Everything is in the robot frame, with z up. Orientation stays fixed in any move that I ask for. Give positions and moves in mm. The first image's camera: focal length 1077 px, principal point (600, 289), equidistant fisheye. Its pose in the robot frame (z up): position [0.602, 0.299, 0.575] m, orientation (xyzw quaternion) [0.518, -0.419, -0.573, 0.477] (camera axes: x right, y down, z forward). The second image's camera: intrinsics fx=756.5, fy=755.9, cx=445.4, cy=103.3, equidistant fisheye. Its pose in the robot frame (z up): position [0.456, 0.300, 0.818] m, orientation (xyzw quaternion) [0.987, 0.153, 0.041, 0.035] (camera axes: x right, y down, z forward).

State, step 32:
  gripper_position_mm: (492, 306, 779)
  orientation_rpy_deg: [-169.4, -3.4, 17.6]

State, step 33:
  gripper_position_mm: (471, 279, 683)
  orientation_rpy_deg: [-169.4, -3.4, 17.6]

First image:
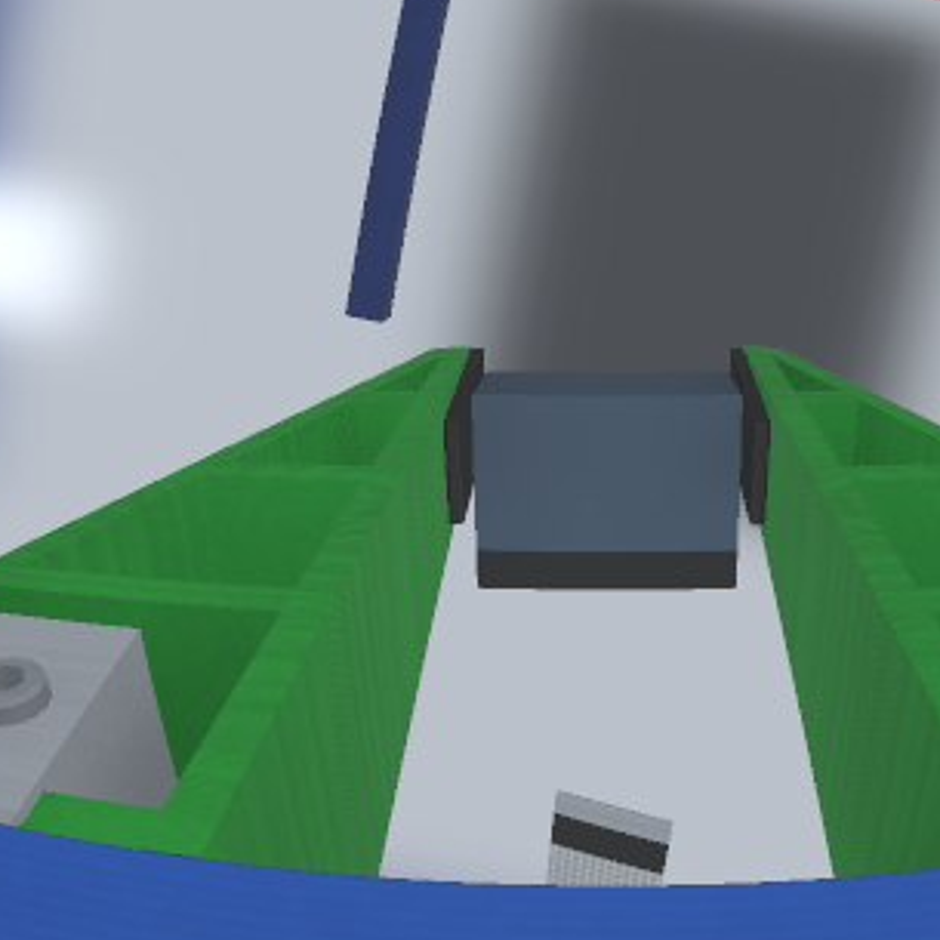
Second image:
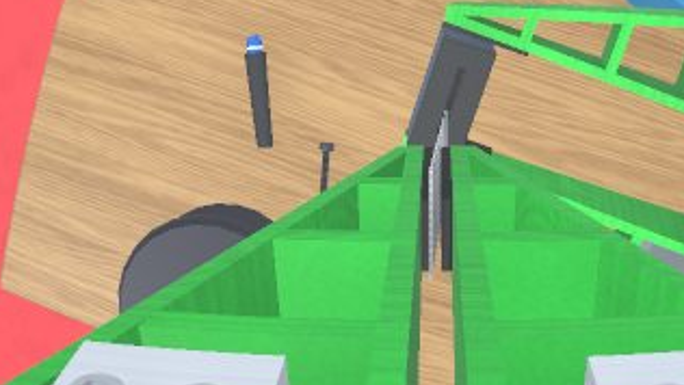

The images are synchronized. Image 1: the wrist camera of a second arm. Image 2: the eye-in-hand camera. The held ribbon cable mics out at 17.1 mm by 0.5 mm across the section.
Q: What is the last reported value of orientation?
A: [-169.4, -3.4, 17.6]
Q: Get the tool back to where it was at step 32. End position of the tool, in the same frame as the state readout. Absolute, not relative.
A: (492, 306, 779)
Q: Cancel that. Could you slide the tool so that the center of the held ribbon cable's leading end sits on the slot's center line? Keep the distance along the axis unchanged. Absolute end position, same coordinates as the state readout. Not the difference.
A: (472, 280, 683)
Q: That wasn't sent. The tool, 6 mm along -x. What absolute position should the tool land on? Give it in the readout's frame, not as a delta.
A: (465, 279, 683)
